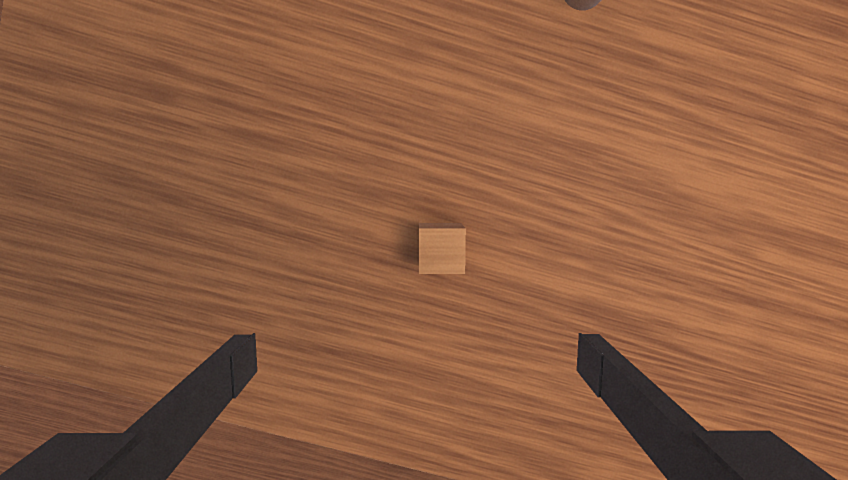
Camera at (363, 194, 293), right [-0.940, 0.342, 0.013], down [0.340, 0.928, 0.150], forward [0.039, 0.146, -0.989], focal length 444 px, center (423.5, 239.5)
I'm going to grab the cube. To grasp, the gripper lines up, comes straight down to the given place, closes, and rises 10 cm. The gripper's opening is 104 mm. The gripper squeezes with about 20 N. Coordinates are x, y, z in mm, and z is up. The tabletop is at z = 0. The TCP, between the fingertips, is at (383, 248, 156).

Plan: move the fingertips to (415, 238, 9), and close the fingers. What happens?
A finger hits the cube on the way in.

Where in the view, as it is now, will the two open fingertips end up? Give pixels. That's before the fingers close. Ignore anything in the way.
(285, 264) and (446, 264)

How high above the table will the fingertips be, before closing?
9 mm

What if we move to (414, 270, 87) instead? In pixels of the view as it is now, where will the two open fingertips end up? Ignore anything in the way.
(265, 357) and (479, 356)

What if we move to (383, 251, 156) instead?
(260, 361) and (580, 361)

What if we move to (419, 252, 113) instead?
(217, 349) and (463, 349)

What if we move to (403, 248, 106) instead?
(254, 322) and (492, 322)
